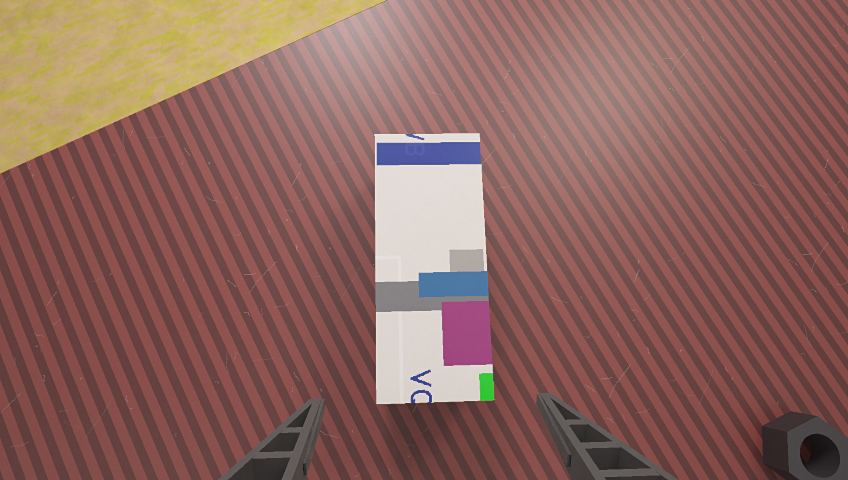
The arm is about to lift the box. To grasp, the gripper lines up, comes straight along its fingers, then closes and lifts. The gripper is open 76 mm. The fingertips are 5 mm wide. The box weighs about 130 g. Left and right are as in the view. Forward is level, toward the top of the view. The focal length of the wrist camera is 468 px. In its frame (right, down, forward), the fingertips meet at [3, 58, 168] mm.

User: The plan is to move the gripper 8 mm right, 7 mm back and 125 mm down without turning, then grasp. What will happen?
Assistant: It's held firmly, and lifts cleanly.

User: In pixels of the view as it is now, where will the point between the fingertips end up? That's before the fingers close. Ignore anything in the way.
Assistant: [433, 386]

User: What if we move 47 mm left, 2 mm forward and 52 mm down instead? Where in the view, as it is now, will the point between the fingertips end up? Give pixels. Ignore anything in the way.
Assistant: [324, 382]

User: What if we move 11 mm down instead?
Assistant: [430, 397]

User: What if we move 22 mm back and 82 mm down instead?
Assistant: [422, 425]

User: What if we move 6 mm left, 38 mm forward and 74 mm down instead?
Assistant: [411, 307]
